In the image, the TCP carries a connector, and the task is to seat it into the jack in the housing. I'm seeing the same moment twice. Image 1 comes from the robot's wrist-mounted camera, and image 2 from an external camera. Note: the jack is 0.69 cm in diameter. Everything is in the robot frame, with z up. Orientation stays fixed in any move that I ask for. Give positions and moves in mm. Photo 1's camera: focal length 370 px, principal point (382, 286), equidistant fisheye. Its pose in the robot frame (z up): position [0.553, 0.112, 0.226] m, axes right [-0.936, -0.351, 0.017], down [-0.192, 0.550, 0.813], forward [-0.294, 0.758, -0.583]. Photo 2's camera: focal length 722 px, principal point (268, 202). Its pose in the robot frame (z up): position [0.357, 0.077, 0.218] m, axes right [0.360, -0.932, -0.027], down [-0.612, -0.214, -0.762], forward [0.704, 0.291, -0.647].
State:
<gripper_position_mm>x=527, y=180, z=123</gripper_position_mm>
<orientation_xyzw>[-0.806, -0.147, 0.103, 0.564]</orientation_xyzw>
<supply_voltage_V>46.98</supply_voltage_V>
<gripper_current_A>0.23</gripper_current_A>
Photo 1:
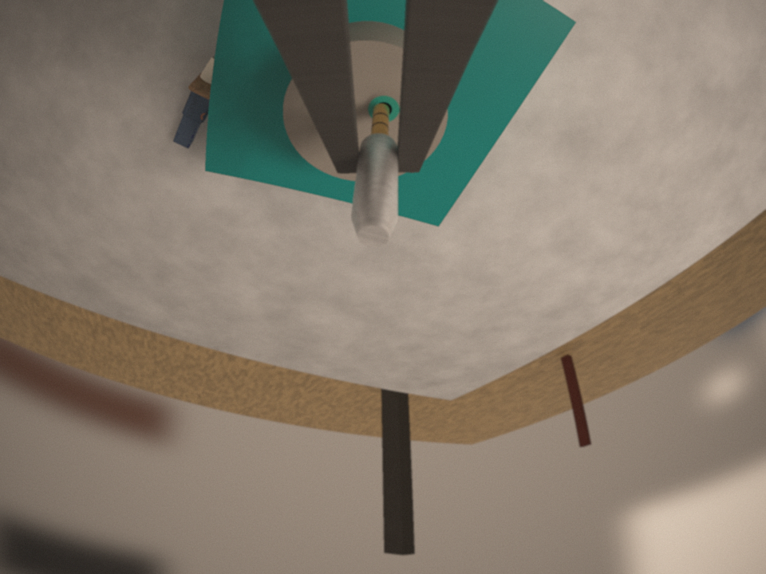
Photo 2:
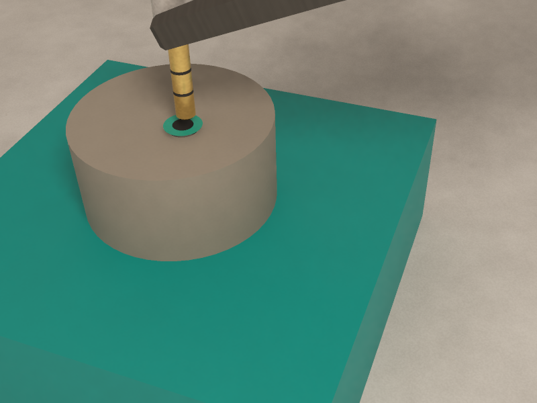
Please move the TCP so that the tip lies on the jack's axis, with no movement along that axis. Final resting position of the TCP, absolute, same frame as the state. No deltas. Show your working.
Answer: Now at x=527, y=180, z=123
Move by x=-1, y=1, z=0
x: 527 - 1 = 526
y: 180 + 1 = 181
z: 123 + 0 = 123
Answer: x=526, y=181, z=123
